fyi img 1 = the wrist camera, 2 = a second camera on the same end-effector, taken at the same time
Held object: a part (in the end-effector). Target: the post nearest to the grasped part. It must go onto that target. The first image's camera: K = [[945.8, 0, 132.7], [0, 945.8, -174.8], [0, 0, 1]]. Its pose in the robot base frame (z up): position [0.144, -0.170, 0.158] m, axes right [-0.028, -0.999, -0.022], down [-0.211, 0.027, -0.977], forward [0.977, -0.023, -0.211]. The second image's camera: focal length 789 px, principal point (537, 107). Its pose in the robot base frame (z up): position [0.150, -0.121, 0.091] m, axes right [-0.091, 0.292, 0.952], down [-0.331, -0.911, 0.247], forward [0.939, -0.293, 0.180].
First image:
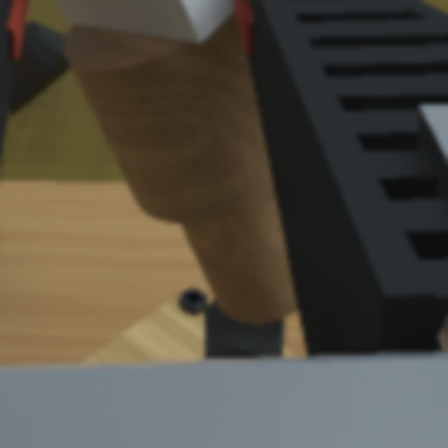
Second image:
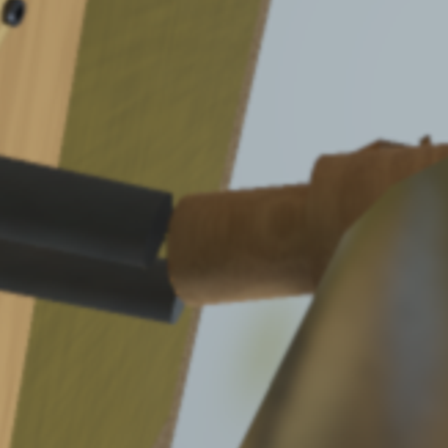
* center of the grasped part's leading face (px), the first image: (271, 275)
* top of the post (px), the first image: (243, 318)
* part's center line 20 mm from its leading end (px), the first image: (219, 162)
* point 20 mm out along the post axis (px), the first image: (244, 190)
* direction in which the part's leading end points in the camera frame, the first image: [0.39, 0.89, 0.24]
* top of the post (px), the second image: (159, 229)
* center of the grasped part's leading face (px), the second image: (190, 249)
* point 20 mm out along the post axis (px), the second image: (297, 258)
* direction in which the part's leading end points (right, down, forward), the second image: [-1.00, 0.09, -0.03]
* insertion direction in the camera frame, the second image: [-0.95, -0.25, -0.18]
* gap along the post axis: 4.1 mm
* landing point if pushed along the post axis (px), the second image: (163, 243)
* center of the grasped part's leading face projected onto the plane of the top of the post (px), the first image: (270, 300)
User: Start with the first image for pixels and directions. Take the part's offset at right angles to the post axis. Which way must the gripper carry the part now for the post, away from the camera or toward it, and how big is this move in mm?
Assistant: Toward the camera, 4.0 mm.
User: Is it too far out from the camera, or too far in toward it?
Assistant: Too far out from the camera, 4.0 mm.
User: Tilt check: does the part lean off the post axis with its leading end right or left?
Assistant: right
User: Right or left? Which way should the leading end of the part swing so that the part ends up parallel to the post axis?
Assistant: left
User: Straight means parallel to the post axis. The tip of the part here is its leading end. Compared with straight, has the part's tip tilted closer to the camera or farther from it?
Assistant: Farther from the camera.
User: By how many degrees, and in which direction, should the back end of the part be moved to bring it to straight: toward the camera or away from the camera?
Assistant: 6°, away from the camera
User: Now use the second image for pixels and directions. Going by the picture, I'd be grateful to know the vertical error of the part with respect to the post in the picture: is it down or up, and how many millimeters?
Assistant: Down, 1.9 mm
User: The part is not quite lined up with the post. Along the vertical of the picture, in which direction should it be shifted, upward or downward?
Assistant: Upward
